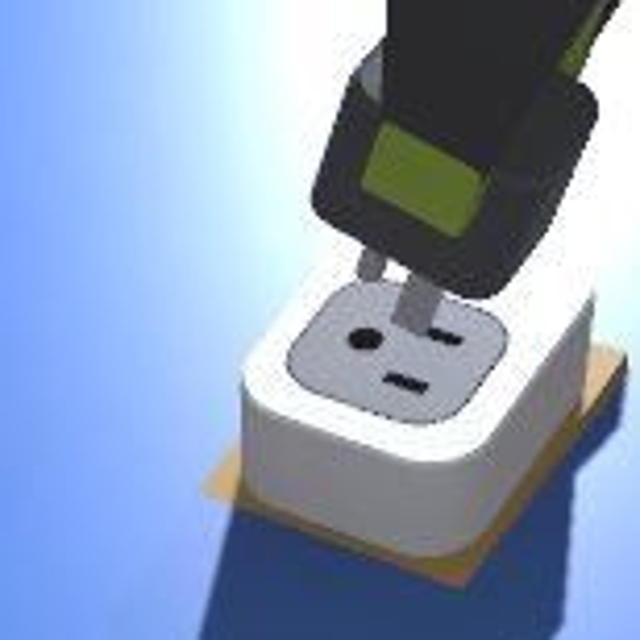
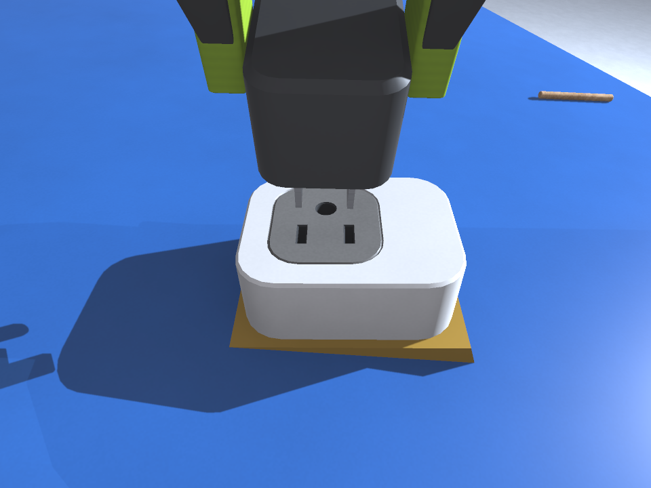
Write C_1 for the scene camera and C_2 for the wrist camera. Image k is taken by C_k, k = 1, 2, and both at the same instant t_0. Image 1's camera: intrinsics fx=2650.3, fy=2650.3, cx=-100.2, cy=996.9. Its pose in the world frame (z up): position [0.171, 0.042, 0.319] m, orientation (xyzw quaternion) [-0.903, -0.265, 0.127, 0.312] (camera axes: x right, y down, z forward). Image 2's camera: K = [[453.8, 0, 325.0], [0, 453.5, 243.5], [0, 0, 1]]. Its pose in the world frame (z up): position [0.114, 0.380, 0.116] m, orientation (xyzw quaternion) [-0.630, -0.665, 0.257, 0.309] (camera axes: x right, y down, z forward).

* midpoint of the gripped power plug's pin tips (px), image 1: (398, 291)
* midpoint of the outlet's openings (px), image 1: (396, 350)
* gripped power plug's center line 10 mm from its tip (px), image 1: (415, 248)
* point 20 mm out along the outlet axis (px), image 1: (400, 256)
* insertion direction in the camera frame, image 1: [0.12, 0.56, 0.82]
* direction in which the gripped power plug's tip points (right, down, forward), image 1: [-0.11, 0.47, 0.88]
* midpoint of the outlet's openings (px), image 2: (325, 221)
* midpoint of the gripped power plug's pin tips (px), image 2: (324, 183)
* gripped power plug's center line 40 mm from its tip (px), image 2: (328, 40)
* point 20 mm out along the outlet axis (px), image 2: (324, 159)
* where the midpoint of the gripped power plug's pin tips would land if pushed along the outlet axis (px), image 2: (325, 221)
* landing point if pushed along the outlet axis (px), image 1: (396, 350)
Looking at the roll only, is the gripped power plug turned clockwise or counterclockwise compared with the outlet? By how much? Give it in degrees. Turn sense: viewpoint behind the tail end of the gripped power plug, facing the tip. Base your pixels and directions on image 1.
0°
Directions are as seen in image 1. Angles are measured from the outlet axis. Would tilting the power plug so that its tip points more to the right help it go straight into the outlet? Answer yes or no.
yes
